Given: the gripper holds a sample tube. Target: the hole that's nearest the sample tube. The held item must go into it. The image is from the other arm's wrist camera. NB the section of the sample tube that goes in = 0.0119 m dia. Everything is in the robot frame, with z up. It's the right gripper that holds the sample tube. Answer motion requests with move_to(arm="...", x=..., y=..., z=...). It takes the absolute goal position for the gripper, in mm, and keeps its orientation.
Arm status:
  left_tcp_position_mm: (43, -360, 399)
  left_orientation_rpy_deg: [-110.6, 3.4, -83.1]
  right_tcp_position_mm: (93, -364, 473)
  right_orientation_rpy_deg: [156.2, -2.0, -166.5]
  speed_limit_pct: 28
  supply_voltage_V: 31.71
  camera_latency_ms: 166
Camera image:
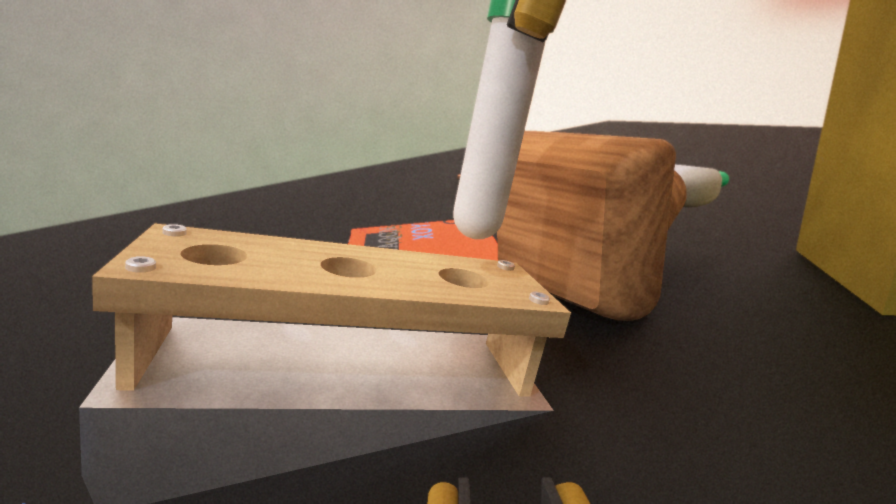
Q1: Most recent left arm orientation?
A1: [-110.6, 3.4, -83.1]
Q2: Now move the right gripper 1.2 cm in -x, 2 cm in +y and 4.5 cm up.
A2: move_to(arm="right", x=81, y=-344, z=518)
